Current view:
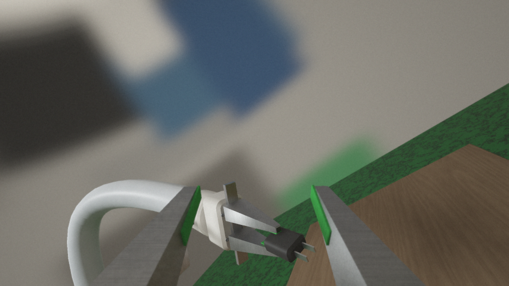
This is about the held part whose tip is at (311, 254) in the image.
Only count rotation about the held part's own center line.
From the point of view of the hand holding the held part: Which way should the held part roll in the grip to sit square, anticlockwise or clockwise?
Anticlockwise

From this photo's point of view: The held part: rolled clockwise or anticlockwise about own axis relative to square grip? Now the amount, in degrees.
15.6° anticlockwise

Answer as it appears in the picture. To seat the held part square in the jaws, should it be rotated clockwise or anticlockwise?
Clockwise
